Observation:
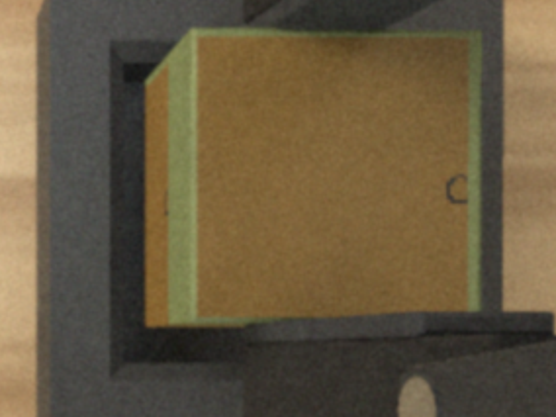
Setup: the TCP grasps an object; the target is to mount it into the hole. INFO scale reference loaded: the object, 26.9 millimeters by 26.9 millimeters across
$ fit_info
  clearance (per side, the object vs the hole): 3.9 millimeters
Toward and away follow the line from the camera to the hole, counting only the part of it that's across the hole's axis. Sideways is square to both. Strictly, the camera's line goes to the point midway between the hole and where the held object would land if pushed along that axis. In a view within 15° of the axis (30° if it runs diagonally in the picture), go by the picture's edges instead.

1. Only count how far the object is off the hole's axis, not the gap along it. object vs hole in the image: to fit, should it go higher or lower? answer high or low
low
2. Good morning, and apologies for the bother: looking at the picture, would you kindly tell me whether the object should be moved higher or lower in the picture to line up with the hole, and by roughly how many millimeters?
Lower, by 1.2 mm
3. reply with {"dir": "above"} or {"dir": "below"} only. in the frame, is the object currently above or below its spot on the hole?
{"dir": "above"}
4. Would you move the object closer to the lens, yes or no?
No
